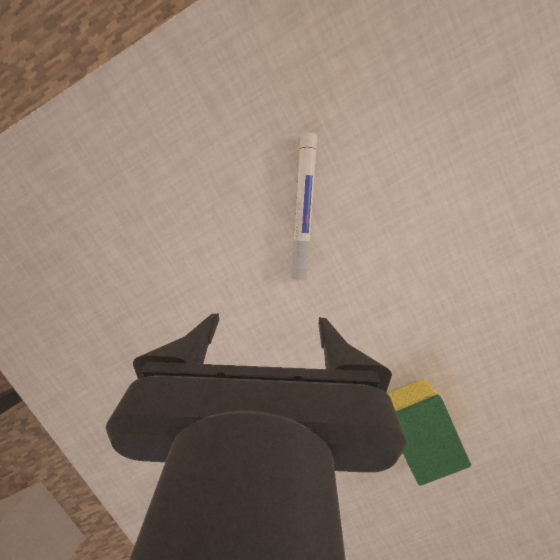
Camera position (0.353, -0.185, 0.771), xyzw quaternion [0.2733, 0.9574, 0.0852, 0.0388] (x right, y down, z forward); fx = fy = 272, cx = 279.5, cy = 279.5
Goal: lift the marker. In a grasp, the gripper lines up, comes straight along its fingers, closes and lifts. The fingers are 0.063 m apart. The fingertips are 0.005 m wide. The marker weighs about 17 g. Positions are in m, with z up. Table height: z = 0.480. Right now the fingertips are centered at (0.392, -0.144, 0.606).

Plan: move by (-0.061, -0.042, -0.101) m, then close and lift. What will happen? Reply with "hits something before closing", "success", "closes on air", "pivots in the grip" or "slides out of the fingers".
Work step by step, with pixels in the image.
Open fingertips: (272, 214) and (339, 216)
Their height above the table: 0.025 m
Way in: clear.
Between the pads: nothing. They close 0.009 m short of it.
Answer: closes on air
